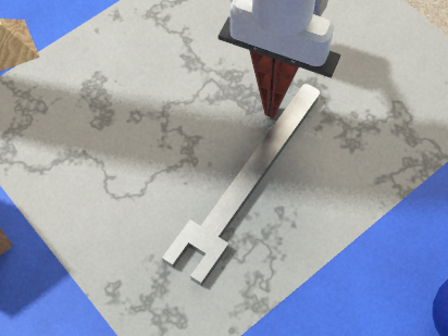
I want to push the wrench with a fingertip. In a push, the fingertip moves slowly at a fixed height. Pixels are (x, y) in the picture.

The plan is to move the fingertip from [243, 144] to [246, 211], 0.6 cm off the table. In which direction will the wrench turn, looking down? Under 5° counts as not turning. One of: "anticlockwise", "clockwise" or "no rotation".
no rotation
